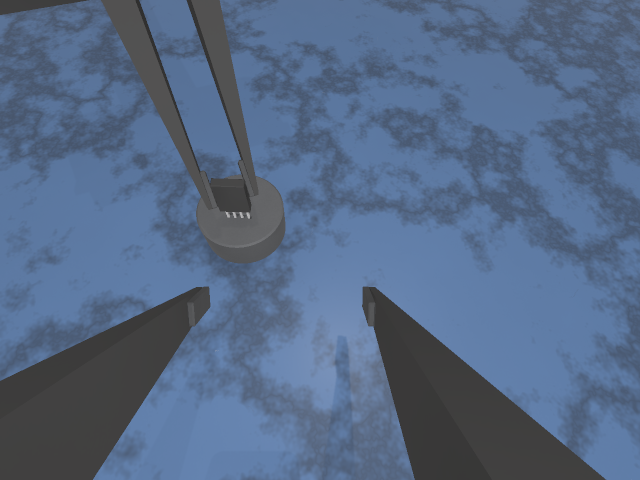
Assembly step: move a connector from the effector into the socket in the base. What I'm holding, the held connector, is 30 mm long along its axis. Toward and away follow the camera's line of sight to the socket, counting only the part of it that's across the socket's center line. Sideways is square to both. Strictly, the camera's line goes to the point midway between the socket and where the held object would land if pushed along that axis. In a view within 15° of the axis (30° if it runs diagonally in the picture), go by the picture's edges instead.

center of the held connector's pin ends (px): (238, 217)
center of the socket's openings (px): (240, 215)
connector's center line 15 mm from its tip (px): (233, 201)
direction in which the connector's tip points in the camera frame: [-0.04, 0.46, 0.89]
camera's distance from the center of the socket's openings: 18.3 cm

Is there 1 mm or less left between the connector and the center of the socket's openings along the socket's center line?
yes
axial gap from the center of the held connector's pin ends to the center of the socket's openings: 0 mm
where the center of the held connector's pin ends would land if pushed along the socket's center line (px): (239, 217)

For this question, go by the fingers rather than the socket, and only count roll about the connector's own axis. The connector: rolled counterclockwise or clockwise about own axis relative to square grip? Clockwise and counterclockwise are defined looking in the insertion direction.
clockwise

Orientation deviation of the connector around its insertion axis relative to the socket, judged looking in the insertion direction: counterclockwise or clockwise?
counterclockwise

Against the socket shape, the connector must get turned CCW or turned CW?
CW

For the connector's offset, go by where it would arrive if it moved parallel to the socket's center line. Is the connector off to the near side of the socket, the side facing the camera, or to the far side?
near

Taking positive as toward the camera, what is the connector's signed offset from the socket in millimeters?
+1 mm
